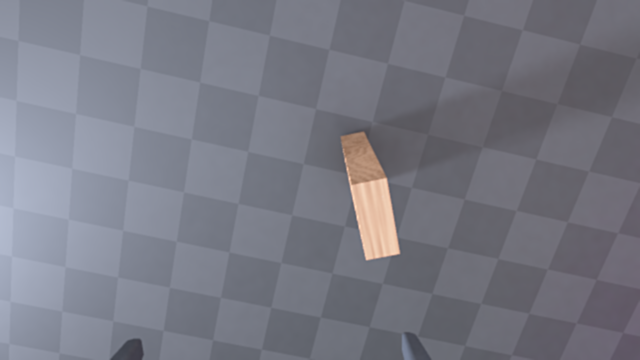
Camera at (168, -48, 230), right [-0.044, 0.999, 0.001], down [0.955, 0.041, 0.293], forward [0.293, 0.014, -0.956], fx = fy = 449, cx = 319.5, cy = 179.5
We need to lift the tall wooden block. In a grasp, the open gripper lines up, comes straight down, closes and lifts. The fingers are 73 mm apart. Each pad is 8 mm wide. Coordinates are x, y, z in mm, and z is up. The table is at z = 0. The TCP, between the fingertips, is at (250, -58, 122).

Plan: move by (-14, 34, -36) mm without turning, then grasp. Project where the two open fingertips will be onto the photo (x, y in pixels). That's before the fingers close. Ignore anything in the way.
(275, 249) and (484, 244)

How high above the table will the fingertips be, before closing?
86 mm

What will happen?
The fingers miss it, and close on air.

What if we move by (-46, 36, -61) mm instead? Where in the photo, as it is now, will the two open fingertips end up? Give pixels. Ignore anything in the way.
(287, 145) and (479, 140)

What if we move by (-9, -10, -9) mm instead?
(118, 301) and (365, 295)

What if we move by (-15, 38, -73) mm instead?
(293, 210) and (464, 205)
